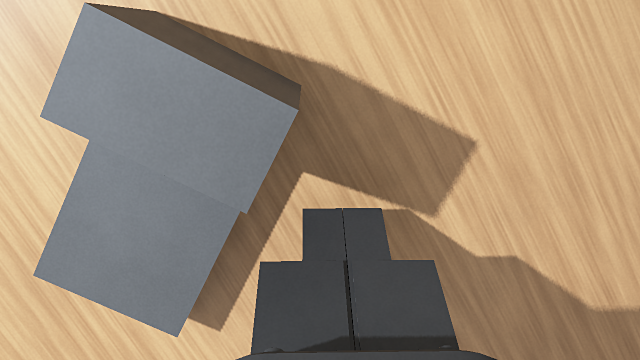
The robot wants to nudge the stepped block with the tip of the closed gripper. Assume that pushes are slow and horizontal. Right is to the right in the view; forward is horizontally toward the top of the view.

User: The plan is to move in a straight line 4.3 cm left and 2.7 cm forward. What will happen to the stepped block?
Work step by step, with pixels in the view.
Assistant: The push goes from (341, 226) to (198, 140).
In the view, it goes mostly left.
The center of mass is at (176, 145). Projected to the push's height, it's at (186, 137).
The push's line passes through the center of mass.
Pushing left, through the center of mass, slides it with almost no turn.
Answer: It slides along with almost no turn.
